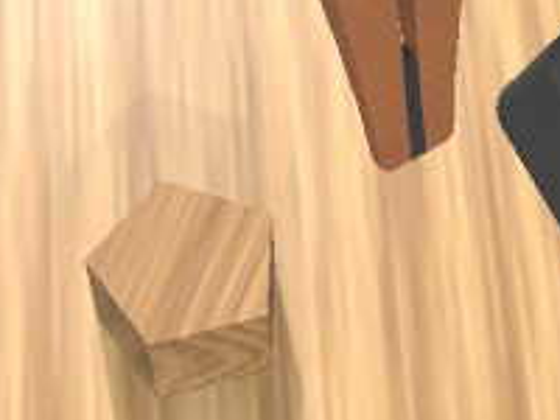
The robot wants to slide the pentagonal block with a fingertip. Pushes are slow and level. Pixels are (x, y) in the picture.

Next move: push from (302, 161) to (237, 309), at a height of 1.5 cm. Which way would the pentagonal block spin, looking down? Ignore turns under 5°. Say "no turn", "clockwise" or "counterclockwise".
clockwise
